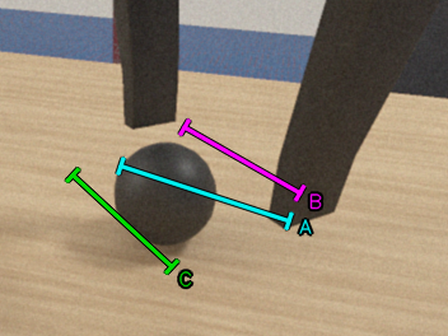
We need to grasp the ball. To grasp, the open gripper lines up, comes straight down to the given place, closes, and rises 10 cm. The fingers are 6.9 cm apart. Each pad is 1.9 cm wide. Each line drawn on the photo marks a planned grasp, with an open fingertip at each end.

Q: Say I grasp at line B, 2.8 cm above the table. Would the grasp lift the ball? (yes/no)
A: no
